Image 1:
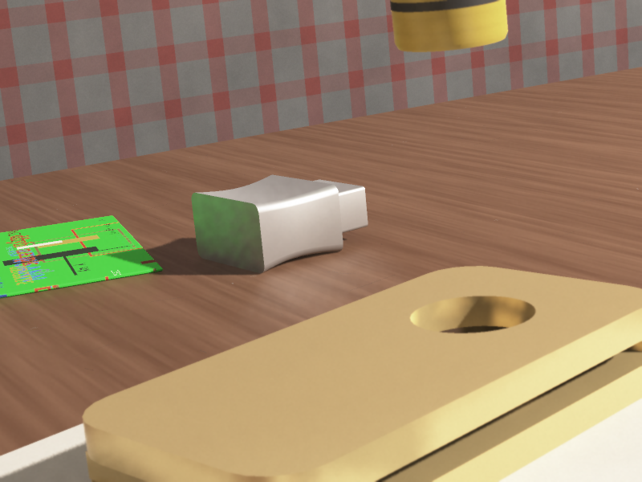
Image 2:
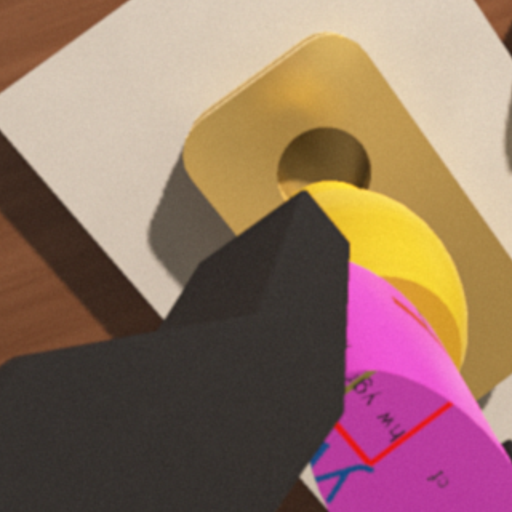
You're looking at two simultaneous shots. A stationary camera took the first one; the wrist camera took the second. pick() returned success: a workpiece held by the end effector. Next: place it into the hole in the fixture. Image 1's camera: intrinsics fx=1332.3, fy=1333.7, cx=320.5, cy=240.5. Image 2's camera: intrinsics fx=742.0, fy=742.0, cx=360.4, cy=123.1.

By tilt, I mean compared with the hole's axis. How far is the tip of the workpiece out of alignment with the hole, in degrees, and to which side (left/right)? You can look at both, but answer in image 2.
2 degrees, left

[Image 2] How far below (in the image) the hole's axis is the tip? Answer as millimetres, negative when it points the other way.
-1

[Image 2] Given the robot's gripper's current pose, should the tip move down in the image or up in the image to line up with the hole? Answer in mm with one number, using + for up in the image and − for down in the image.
-1

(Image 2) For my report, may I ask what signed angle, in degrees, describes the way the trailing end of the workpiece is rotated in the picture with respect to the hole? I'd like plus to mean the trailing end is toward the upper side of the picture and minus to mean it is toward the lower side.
-2°

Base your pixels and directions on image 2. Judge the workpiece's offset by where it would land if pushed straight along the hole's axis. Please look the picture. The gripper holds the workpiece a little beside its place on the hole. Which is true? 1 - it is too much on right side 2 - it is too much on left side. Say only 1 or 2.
2

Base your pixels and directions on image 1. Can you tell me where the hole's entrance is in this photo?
[472, 313]

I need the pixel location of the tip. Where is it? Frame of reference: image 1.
[451, 42]

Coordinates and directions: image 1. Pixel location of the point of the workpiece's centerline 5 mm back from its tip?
[448, 14]

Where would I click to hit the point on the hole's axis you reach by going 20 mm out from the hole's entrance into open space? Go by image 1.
[465, 208]

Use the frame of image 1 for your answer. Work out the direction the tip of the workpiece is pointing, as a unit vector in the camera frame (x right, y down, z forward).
[0.12, 0.96, 0.27]

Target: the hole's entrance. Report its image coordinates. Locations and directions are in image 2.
[324, 173]

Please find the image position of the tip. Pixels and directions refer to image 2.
[326, 235]

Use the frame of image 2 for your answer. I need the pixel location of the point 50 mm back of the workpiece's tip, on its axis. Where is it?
[386, 388]

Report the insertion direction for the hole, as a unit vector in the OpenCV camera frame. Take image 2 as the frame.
[-0.15, -0.17, 0.98]

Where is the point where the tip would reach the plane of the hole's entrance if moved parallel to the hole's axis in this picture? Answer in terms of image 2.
[306, 171]

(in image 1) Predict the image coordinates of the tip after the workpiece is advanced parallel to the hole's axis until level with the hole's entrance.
[469, 306]

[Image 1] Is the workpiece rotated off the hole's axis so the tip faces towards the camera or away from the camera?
Away

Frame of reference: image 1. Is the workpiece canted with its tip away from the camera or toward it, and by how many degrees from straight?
Tip away from the camera, 2°
